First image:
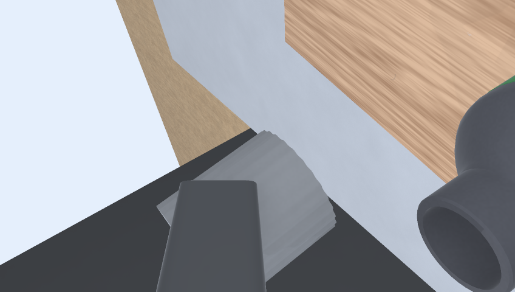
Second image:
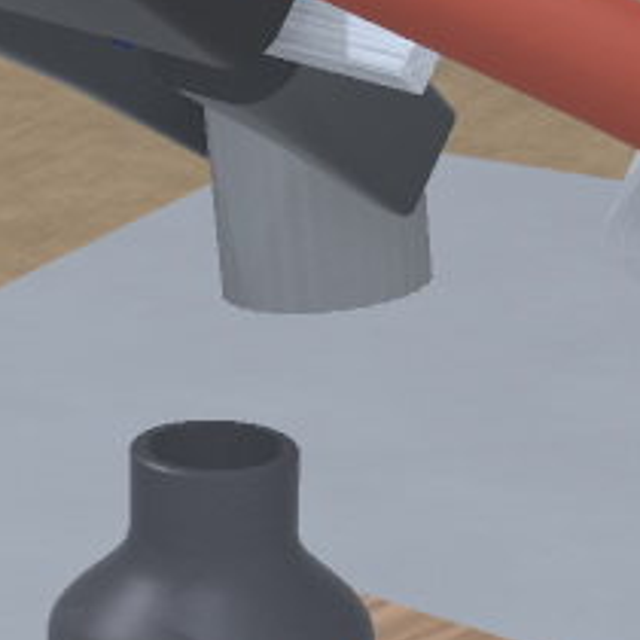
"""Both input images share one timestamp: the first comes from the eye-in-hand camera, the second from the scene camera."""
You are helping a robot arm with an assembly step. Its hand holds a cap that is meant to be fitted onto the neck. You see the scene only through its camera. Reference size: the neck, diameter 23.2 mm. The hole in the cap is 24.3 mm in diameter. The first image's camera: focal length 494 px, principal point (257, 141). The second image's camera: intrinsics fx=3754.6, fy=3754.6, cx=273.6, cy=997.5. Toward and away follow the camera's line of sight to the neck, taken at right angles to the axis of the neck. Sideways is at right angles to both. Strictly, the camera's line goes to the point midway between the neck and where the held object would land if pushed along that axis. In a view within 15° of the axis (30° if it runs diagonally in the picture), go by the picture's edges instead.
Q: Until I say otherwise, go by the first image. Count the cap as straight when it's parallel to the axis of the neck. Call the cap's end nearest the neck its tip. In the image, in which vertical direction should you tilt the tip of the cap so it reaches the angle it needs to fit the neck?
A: Down
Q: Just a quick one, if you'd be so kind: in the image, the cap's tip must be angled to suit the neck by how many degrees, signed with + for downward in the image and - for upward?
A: +5°
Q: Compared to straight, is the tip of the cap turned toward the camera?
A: Yes
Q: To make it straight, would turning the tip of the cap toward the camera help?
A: No
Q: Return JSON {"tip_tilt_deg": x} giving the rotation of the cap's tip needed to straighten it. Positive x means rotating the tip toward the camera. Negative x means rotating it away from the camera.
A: {"tip_tilt_deg": -5}
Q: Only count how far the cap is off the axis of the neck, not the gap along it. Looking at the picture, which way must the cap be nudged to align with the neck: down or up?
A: Down
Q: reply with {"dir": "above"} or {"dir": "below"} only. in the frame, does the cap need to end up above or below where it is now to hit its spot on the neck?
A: {"dir": "below"}
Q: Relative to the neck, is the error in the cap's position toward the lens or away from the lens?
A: Away from the lens
